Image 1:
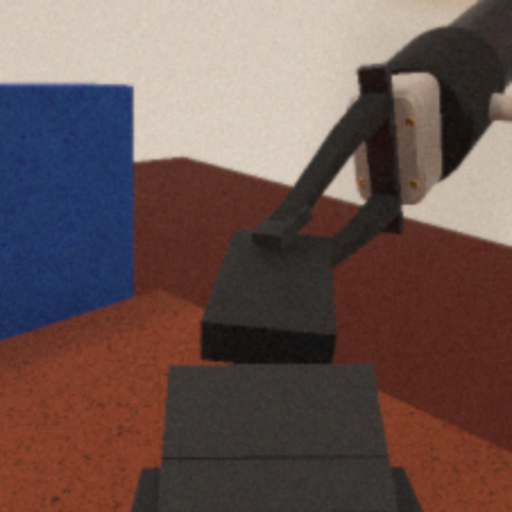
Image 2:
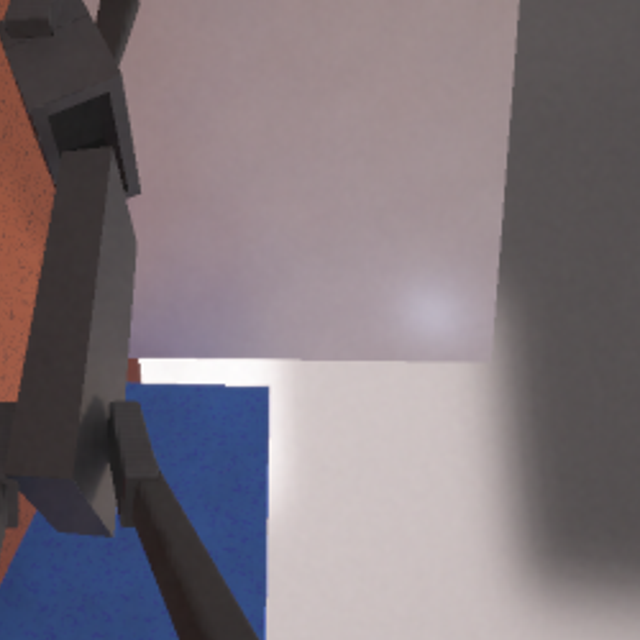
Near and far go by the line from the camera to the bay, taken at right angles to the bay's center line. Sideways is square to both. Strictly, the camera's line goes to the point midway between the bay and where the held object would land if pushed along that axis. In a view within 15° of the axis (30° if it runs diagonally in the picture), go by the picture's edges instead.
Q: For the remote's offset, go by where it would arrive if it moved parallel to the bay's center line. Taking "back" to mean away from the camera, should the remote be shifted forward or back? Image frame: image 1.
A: forward
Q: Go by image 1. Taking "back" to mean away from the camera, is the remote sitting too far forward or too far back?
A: too far back
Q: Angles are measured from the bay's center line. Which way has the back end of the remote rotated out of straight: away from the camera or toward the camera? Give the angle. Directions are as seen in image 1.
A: Away from the camera, 24°
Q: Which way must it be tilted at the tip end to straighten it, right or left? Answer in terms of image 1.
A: right
